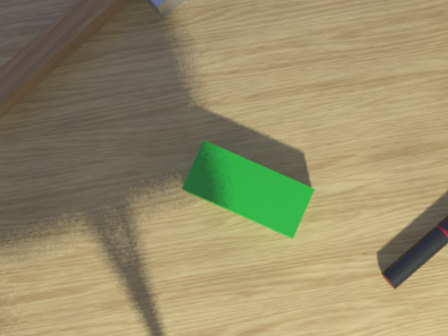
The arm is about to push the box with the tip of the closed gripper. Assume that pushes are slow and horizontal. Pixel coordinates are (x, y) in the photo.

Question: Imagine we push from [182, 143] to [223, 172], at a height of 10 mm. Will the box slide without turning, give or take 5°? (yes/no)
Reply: yes
